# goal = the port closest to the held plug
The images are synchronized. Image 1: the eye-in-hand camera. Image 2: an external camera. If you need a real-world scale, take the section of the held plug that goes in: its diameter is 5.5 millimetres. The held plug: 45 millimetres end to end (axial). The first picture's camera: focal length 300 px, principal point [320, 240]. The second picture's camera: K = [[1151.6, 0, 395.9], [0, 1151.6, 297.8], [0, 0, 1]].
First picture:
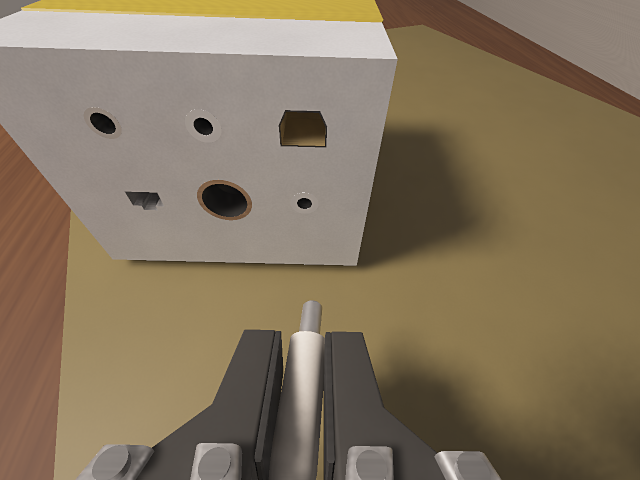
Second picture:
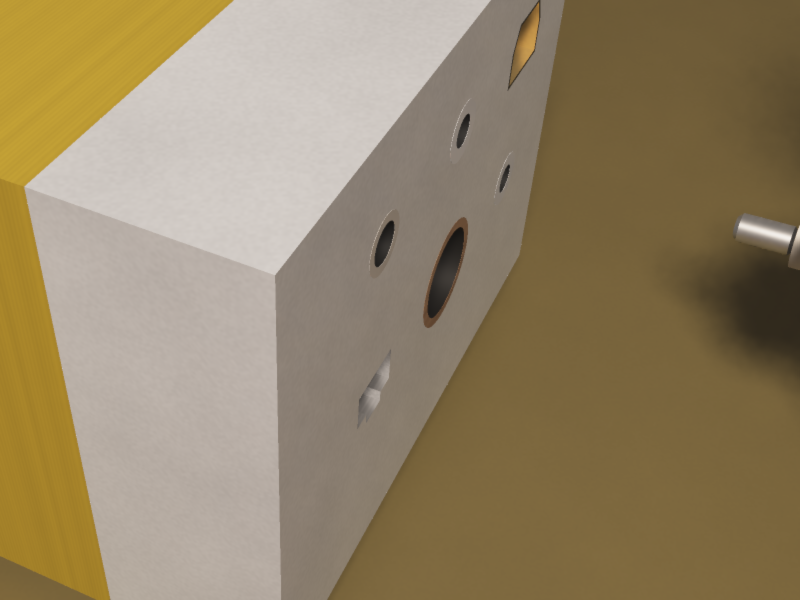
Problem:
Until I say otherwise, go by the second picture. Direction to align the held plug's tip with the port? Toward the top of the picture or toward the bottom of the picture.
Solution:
down
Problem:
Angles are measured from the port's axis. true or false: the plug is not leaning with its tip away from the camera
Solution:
false
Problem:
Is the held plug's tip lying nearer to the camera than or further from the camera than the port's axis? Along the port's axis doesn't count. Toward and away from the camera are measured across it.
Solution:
further
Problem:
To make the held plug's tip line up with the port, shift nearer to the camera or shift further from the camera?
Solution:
nearer
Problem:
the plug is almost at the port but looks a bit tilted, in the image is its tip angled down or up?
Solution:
its tip is angled down.
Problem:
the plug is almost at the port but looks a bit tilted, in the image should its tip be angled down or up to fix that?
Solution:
its tip should be angled up.
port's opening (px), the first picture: [304, 203]
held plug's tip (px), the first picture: [312, 304]
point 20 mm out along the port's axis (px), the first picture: [301, 243]
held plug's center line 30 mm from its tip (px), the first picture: [298, 425]
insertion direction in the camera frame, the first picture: [0.01, -0.76, 0.65]
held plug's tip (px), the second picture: [735, 226]
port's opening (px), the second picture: [504, 178]
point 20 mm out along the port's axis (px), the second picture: [603, 209]
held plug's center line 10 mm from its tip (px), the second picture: [790, 240]
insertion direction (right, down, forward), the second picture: [-0.91, -0.32, 0.25]
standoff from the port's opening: 44 mm
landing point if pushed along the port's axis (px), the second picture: [513, 158]
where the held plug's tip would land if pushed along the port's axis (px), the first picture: [316, 200]
